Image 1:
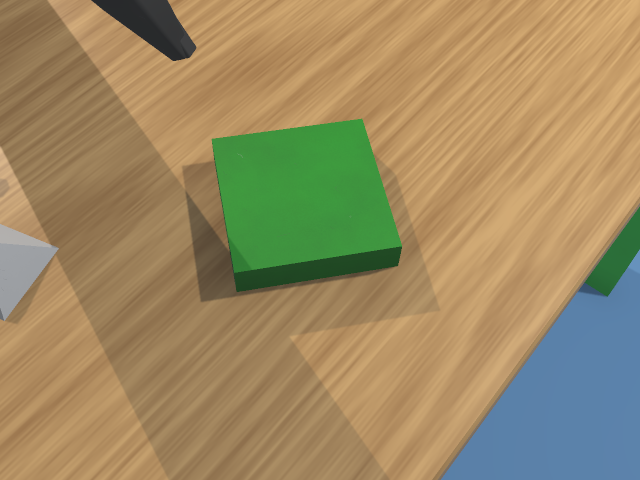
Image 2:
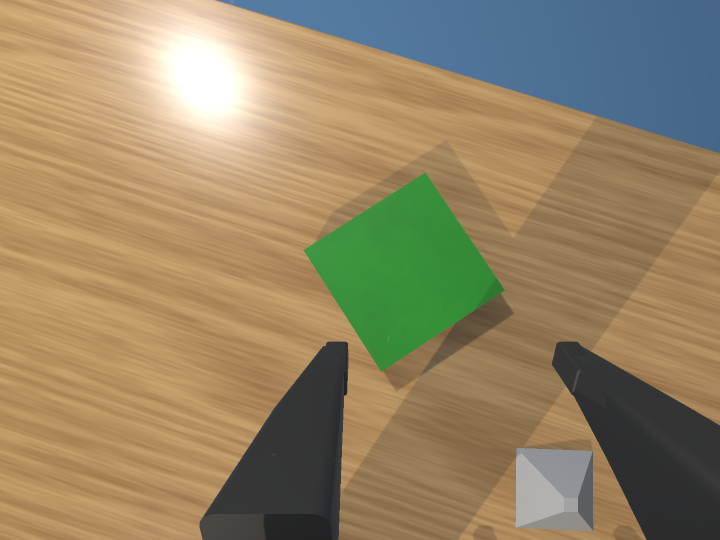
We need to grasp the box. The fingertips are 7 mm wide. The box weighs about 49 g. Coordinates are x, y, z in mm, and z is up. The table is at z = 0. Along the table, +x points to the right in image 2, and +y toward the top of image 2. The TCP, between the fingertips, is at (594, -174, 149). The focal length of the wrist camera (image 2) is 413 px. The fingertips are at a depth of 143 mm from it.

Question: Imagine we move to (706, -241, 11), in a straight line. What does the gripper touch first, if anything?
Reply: Nothing

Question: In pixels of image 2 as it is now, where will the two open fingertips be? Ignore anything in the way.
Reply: (522, 430) and (629, 430)

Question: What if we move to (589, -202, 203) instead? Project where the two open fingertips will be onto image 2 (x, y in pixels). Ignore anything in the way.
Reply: (316, 519) and (656, 519)

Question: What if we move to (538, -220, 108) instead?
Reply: (222, 449) and (385, 449)

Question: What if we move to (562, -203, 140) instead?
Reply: (258, 432) and (454, 432)

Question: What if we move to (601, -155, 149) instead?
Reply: (366, 298) and (569, 297)
